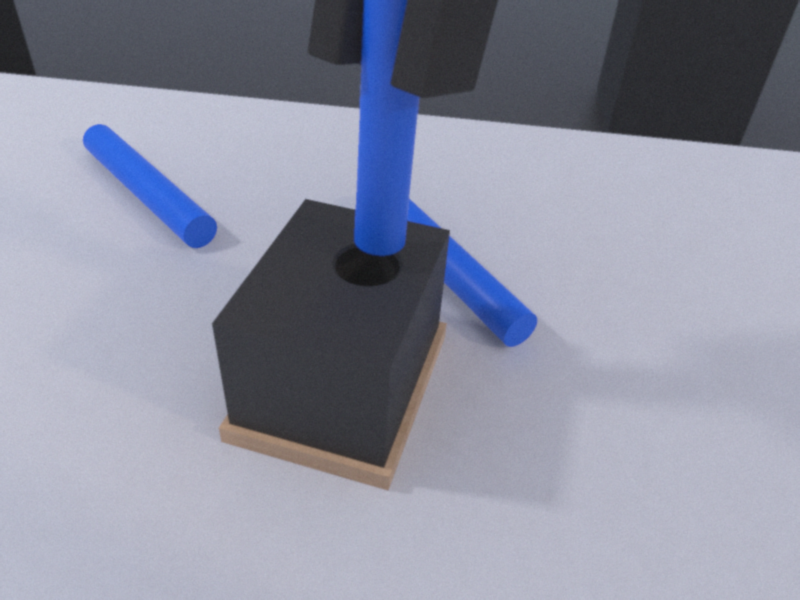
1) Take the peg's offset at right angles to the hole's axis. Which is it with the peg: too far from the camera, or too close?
Too far from the camera, 4 mm.

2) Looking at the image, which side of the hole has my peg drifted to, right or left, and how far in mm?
Right, 3 mm

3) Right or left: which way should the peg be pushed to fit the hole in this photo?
It should be pushed to the left.

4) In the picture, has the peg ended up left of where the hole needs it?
No

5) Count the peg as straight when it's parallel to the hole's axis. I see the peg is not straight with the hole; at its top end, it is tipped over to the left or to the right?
It is tipped to the right.

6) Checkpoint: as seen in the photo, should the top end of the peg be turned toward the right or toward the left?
left
